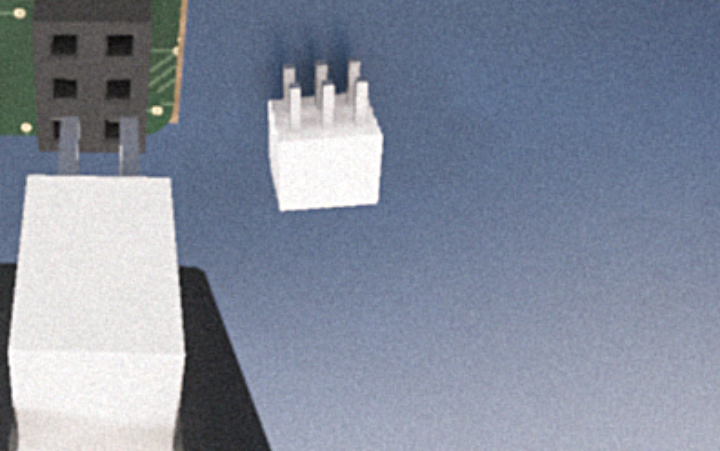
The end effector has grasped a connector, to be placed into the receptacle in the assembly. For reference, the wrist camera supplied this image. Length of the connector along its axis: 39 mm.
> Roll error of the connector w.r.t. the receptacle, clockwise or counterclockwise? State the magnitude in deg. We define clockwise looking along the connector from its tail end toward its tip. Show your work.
Across its tip, its midline runs from (62, 165) to (135, 167)
Matched to the receptacle, that would run from (62, 165) to (135, 167)
So it's rolled about 0°
=> 0°

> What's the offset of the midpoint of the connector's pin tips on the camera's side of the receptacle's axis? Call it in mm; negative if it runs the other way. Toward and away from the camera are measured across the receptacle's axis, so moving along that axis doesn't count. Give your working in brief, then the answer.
Tip at (98, 166), receptacle at (91, 90)
Gap along the axis ≈ 9.3 mm
Pushed straight in, it lands at (99, 123)
Its miss has a component of 31.9 px away from the camera
Scale that way ≈ 5.12 px/mm
Offset = 31.9 / 5.12 = 6.2 mm
=> -6.2

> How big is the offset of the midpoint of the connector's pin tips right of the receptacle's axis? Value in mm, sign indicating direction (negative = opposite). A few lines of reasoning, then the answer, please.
Tip at (98, 166), receptacle at (91, 90)
Gap along the axis ≈ 9.3 mm
Pushed straight in, it lands at (99, 123)
Its miss has a component of 8.0 px right
Scale that way ≈ 6.7 px/mm
Offset = 8.0 / 6.7 = 1.2 mm
=> +1.2

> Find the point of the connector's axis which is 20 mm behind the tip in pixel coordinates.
(97, 280)

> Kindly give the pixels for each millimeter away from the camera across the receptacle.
5.3

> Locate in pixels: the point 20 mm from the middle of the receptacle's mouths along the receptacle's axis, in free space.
(89, 189)

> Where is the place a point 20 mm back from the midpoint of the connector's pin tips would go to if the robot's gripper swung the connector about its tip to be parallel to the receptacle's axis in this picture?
(97, 280)
